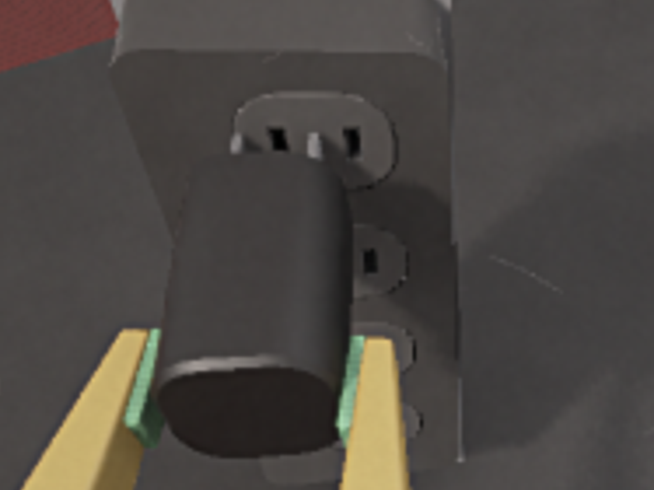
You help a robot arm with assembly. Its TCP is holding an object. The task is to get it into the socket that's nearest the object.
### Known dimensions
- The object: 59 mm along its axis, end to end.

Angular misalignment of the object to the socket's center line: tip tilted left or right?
right
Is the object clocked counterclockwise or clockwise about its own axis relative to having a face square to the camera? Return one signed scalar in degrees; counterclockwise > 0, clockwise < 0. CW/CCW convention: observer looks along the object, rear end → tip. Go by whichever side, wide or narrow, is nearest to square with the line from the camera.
+15
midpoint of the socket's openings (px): [317, 145]
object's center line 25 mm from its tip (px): [270, 245]
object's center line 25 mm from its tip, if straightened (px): [278, 245]
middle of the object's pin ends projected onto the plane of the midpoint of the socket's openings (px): [279, 145]
